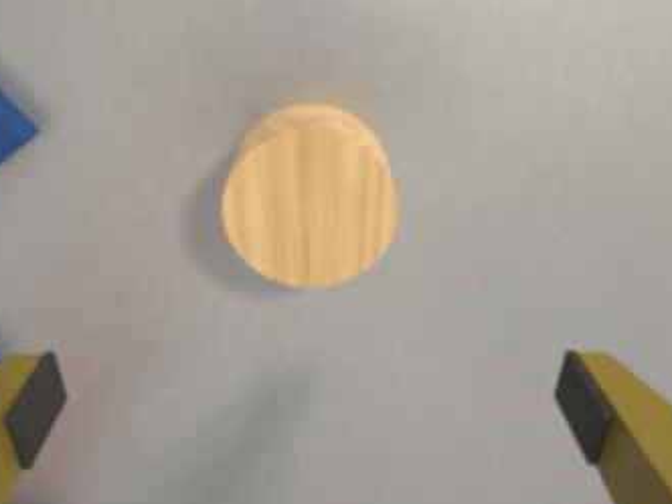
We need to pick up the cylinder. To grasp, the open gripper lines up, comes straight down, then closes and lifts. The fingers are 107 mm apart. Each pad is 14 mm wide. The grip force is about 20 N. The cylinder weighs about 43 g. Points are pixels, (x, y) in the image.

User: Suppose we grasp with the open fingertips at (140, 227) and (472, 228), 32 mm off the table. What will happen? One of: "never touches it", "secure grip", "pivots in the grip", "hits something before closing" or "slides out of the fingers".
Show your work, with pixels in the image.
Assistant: Way in: clear.
Between the pads: nothing. They close 4 mm short of it.
Answer: never touches it
